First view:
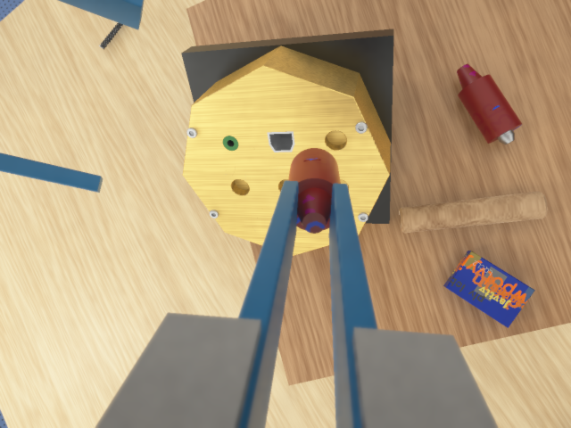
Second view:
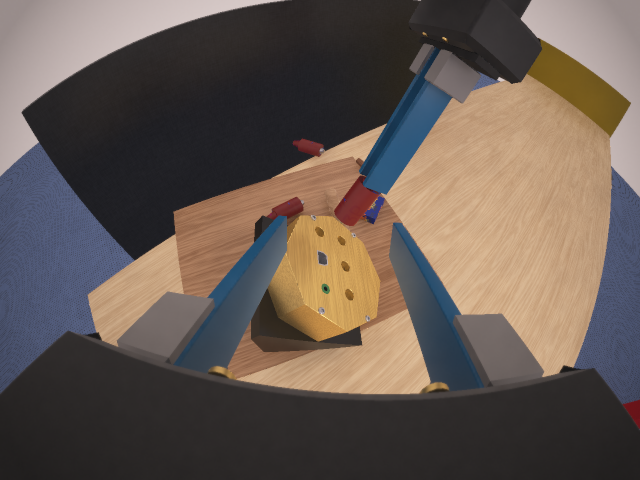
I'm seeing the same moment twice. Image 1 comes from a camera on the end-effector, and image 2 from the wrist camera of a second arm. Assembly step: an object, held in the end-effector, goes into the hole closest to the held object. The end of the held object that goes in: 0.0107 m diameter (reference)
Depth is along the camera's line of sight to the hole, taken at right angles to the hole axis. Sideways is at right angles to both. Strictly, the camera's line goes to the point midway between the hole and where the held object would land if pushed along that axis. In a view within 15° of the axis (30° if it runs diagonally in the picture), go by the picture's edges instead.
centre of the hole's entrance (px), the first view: (335, 140)
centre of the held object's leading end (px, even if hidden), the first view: (314, 166)
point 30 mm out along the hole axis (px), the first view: (329, 166)
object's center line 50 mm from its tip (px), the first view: (314, 208)
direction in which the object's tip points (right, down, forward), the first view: [0.06, -0.44, 0.90]
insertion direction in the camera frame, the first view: [0.21, -0.57, 0.79]
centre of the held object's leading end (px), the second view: (341, 221)
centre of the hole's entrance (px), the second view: (319, 231)
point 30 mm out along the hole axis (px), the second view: (339, 216)
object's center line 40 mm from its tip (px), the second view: (365, 191)
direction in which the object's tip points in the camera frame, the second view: [-0.49, 0.64, 0.59]
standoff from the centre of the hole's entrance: 0.032 m
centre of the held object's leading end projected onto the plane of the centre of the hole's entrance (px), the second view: (319, 237)
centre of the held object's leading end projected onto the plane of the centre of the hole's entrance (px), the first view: (322, 139)

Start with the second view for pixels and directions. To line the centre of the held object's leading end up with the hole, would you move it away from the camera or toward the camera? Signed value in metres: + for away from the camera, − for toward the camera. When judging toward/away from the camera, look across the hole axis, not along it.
0.006

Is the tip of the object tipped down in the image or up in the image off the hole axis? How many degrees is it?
down, 13 degrees

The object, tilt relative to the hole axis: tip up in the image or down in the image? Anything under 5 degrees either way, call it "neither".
down

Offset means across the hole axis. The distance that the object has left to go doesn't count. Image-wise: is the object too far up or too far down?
Too far down

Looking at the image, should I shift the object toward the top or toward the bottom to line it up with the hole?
Shift it toward the top of the image.

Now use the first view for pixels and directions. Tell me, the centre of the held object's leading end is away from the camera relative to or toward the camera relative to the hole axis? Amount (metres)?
away, 0.002 m
